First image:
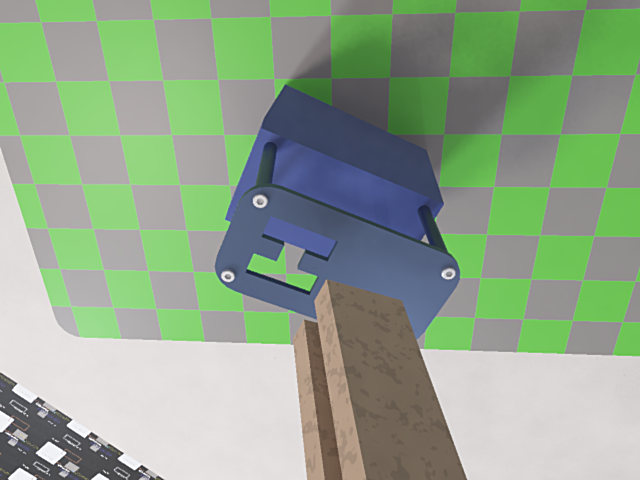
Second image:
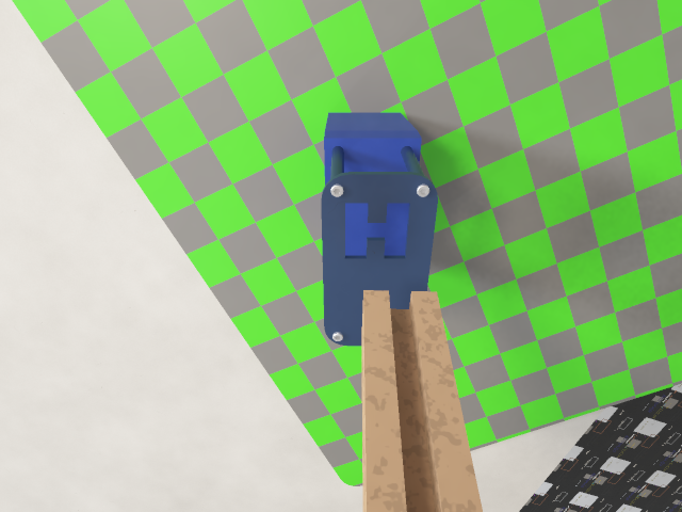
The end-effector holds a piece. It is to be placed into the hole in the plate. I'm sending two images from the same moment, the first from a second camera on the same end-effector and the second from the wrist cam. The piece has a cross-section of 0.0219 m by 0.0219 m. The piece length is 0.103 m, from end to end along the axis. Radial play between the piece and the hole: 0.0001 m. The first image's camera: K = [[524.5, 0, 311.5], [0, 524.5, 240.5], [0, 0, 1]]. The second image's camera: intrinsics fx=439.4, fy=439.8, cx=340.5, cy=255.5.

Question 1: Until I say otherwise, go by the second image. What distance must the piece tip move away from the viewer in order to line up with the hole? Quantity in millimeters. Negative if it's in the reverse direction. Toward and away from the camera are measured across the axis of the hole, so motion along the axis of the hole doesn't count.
-15.5

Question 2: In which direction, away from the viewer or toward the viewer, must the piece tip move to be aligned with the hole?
toward

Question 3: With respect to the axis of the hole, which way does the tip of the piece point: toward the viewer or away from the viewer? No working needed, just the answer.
toward

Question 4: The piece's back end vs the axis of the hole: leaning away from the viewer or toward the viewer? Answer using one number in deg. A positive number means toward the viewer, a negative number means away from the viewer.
-7

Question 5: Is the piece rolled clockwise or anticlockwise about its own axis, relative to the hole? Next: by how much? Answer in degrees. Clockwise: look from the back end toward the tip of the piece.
0 deg

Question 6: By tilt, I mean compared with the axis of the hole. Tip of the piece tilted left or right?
Right

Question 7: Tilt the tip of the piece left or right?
Left
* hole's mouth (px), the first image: (290, 257)
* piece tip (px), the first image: (345, 316)
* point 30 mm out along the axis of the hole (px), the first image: (287, 318)
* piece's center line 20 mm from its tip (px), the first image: (359, 375)
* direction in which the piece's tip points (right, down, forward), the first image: [-0.10, -0.57, 0.81]
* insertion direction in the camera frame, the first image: [0.00, -0.51, 0.86]
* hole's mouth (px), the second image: (376, 231)
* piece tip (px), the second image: (397, 314)
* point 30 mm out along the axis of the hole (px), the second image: (383, 278)
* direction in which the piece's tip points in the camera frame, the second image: [0.03, -0.61, 0.79]
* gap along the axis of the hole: 27.8 mm
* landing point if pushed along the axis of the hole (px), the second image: (388, 267)
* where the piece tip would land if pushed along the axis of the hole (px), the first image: (341, 260)

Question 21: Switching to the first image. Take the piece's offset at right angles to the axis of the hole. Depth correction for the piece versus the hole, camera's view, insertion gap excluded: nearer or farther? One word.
nearer

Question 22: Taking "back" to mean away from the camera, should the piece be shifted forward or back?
forward

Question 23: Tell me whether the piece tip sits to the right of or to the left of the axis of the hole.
right

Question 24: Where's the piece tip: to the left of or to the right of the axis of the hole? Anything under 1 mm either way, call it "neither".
right
